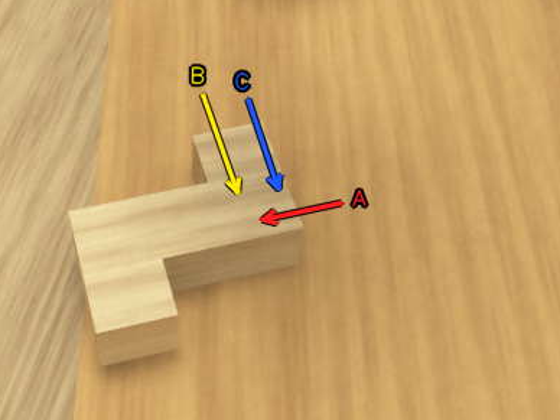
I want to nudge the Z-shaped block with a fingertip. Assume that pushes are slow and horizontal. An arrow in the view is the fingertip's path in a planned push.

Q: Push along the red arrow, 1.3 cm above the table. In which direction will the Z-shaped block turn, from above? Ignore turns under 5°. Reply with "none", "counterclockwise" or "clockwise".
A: none
